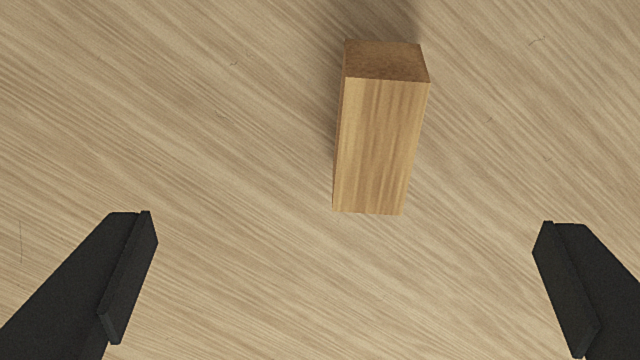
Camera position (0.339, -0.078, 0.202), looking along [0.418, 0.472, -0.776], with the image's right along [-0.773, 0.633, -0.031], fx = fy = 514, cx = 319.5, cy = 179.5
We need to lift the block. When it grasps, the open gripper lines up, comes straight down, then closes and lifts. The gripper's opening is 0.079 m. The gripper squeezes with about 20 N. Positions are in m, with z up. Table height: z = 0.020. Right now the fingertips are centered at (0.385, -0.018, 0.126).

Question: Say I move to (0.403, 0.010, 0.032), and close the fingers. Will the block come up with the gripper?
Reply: Yes.

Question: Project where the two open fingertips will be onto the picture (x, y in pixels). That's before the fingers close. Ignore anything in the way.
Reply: (247, 120) and (450, 124)

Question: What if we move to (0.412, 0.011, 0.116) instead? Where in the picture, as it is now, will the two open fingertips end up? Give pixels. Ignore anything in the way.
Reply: (185, 304) and (476, 312)
